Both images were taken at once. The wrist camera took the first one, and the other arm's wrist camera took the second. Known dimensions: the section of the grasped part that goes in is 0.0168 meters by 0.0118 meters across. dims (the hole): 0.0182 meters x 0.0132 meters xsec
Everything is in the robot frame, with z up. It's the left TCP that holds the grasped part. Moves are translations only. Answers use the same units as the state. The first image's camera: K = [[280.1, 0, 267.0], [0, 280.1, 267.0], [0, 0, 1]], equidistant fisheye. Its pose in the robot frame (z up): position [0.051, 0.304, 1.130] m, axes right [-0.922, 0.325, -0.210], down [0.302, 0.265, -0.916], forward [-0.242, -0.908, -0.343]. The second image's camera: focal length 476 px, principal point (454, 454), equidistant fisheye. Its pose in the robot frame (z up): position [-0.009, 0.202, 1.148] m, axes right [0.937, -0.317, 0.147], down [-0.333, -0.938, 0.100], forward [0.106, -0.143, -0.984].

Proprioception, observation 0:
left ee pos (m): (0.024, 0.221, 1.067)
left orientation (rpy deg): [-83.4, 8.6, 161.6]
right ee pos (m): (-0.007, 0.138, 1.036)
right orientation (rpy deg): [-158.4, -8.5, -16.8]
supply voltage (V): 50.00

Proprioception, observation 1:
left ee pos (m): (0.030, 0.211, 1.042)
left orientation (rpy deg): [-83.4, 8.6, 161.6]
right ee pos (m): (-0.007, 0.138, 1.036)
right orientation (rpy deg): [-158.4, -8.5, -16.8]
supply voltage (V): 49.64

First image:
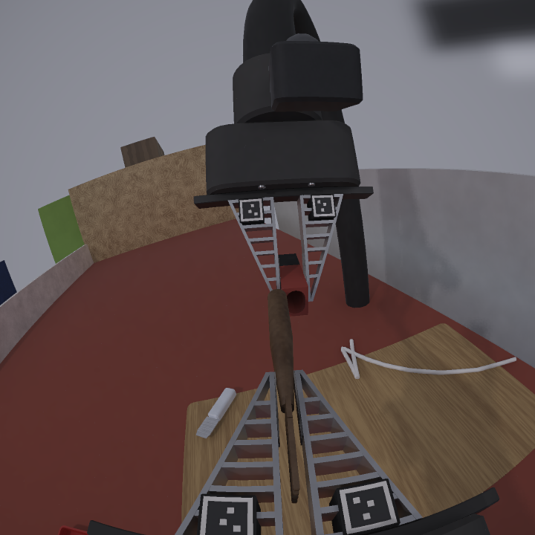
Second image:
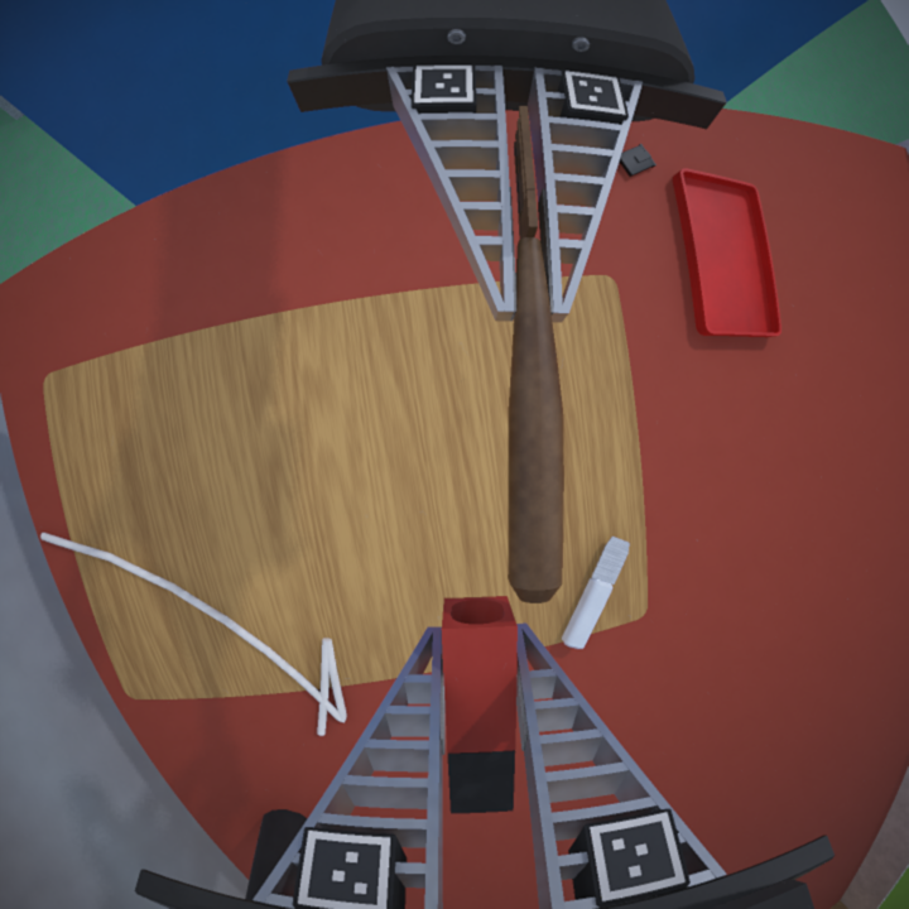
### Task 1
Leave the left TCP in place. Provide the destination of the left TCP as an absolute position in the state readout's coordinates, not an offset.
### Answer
(0.030, 0.211, 1.042)
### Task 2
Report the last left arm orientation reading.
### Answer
[-83.4, 8.6, 161.6]
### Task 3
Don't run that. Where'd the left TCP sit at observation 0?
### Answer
(0.024, 0.221, 1.067)
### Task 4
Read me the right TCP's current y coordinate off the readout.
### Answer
0.138 m
